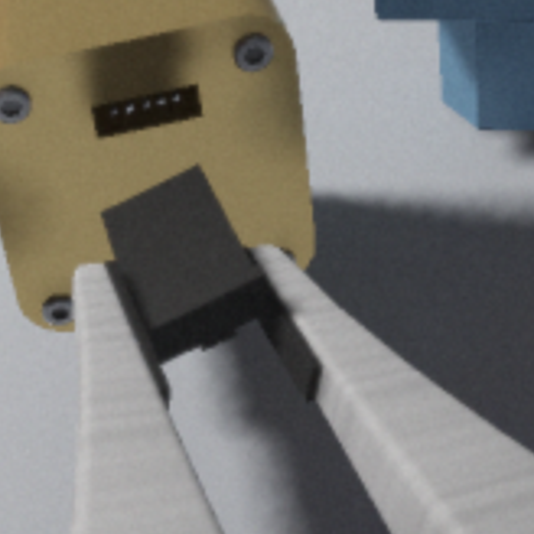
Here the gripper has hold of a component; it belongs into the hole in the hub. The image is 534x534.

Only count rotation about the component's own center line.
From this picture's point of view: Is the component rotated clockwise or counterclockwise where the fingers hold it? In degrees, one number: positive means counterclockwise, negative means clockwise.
28

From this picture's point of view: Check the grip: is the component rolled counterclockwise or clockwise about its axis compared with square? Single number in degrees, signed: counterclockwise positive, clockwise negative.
28
